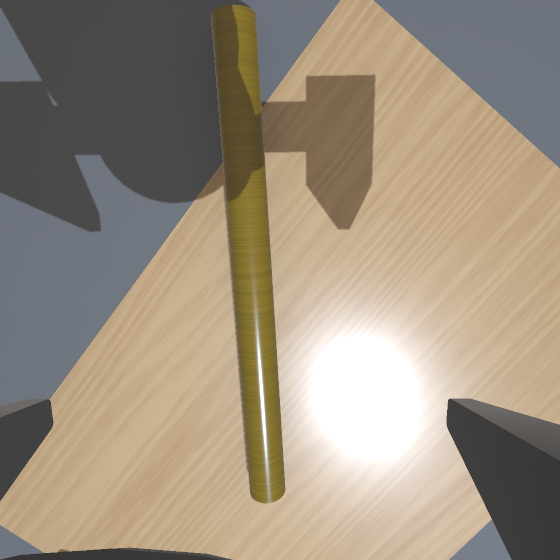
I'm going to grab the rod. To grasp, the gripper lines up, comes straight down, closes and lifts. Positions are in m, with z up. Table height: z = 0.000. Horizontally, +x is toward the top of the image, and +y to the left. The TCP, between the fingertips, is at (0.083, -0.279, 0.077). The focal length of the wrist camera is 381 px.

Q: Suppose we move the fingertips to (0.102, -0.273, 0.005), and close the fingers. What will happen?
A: It's held firmly, and lifts cleanly.

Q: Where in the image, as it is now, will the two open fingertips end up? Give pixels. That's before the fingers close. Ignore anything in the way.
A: (135, 280) and (364, 278)
